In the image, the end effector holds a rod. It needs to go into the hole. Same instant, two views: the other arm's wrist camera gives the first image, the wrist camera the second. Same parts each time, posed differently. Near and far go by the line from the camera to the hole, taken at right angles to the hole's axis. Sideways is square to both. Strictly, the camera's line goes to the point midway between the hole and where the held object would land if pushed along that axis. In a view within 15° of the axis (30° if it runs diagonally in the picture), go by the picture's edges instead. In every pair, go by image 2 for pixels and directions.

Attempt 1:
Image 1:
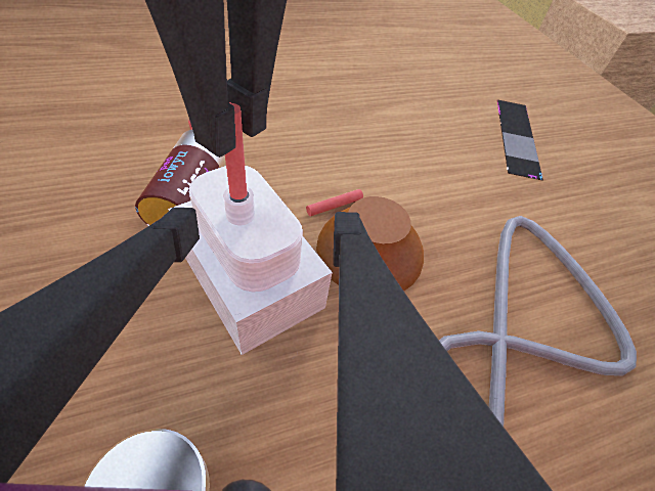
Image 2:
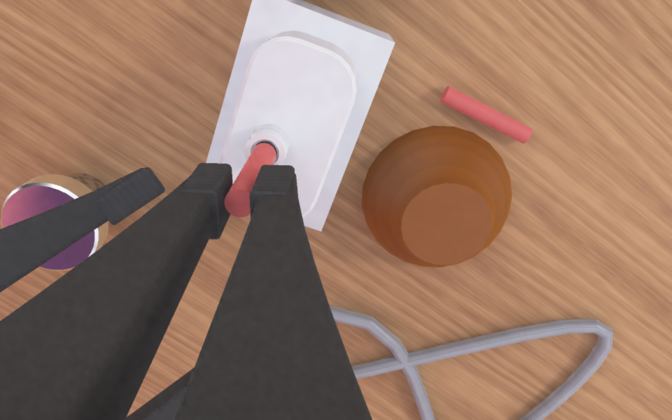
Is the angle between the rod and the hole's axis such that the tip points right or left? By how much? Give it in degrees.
0°

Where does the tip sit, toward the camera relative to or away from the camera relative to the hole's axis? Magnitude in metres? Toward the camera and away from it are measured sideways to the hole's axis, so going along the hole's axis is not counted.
Away, 0.0001 m

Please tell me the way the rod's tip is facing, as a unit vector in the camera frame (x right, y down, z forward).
[0.03, -0.38, 0.92]

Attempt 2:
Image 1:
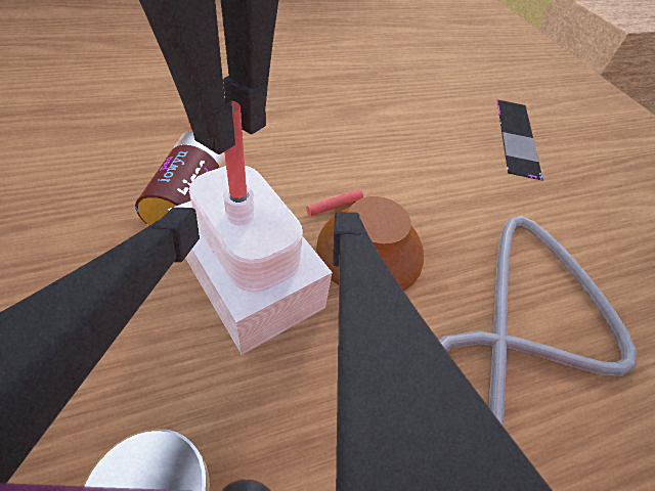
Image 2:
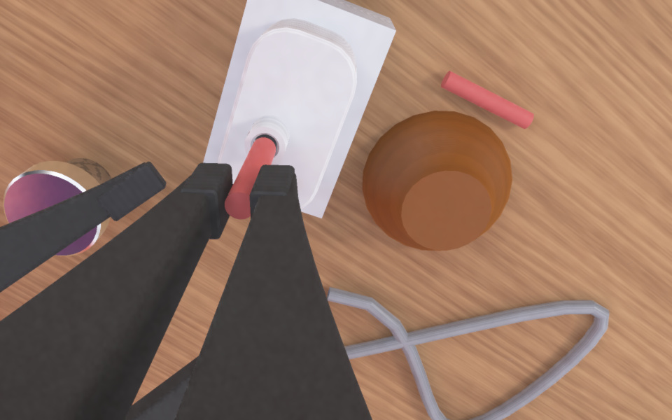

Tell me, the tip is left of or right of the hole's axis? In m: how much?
0.0000 m

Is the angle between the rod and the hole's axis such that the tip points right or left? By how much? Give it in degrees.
0°

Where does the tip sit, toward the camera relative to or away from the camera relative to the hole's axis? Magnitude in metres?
0.0000 m

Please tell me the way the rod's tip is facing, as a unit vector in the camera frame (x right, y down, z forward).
[0.03, -0.44, 0.90]

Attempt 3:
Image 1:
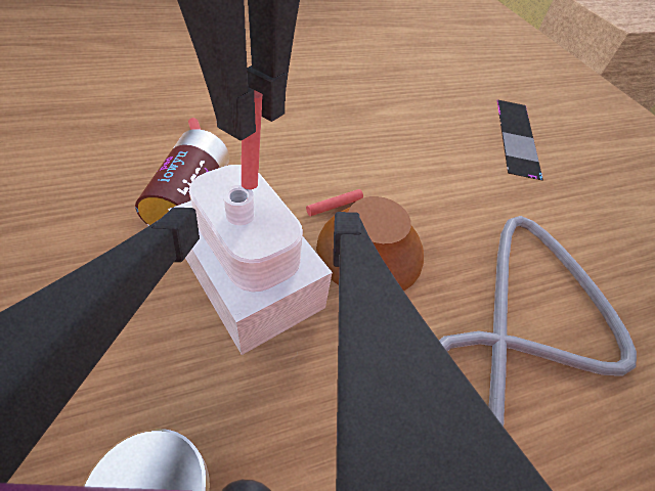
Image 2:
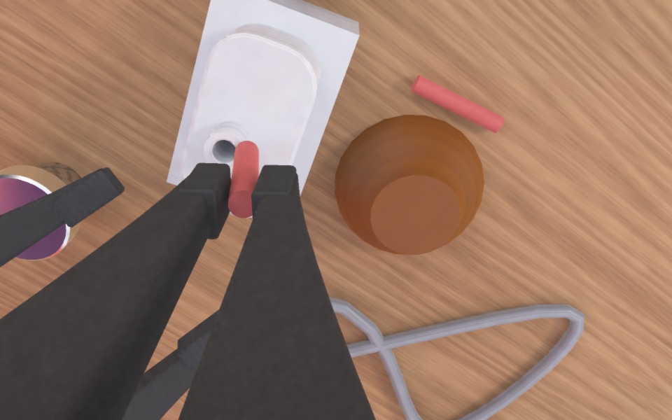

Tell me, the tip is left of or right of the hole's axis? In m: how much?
Right, 0.0059 m

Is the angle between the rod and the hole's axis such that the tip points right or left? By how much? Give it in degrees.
Left, 7°

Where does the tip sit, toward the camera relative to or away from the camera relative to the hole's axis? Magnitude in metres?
Toward, 0.0040 m

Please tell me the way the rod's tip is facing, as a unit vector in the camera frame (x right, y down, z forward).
[-0.13, -0.41, 0.90]

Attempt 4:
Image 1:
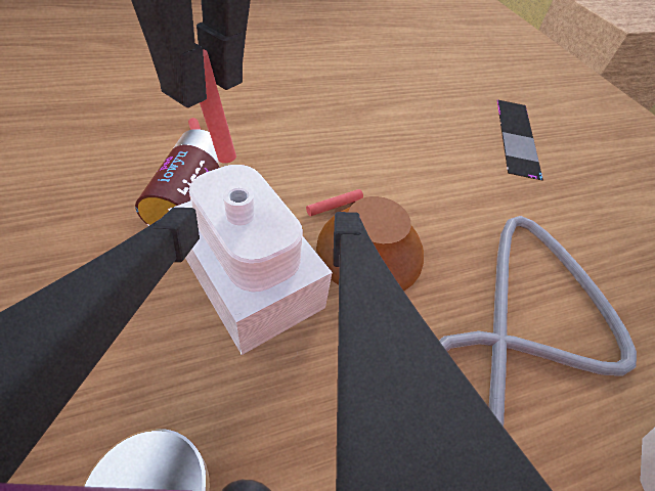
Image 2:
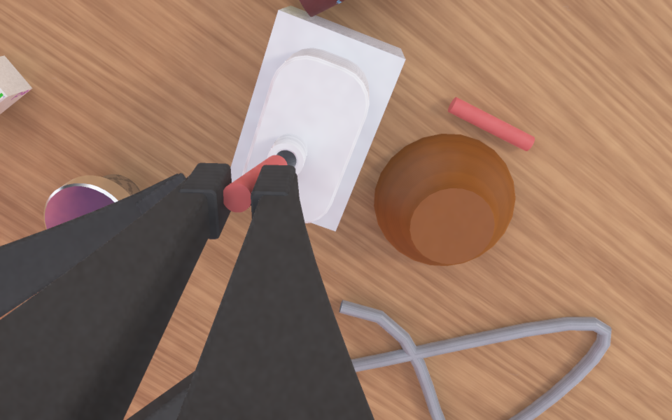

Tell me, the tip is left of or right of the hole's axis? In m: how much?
Left, 0.0019 m

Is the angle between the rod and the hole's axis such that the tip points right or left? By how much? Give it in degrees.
Right, 7°

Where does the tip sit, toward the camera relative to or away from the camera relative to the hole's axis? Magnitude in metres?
Toward, 0.0035 m

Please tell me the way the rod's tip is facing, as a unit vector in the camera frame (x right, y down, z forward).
[0.13, -0.26, 0.96]

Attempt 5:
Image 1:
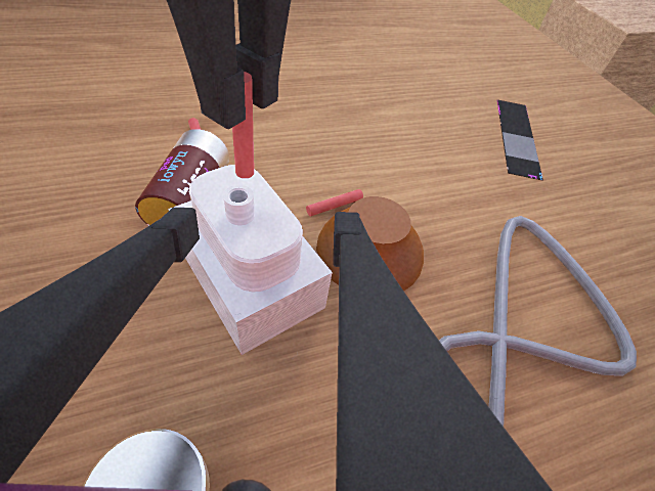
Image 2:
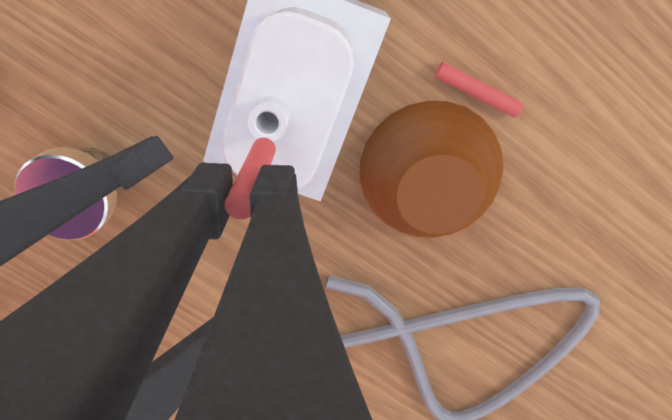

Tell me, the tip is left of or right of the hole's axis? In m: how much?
Right, 0.0026 m

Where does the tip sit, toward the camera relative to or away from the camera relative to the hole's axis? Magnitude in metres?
Away, 0.0030 m

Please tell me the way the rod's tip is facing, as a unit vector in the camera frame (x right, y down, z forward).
[0.03, -0.44, 0.90]

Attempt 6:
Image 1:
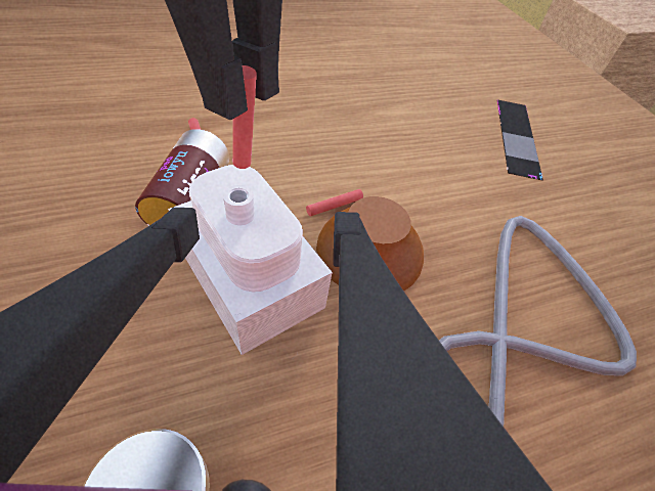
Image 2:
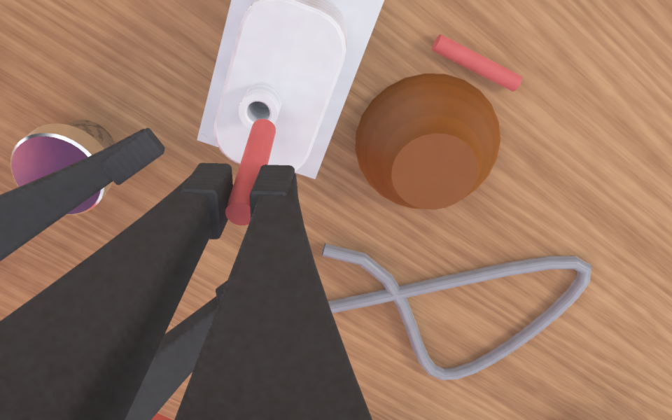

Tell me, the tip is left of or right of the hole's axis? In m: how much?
Right, 0.0034 m

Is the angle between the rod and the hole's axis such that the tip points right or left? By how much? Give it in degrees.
Left, 3°

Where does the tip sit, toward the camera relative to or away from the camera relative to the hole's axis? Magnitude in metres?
Toward, 0.0022 m

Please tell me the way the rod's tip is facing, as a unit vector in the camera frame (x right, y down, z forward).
[0.04, -0.62, 0.78]
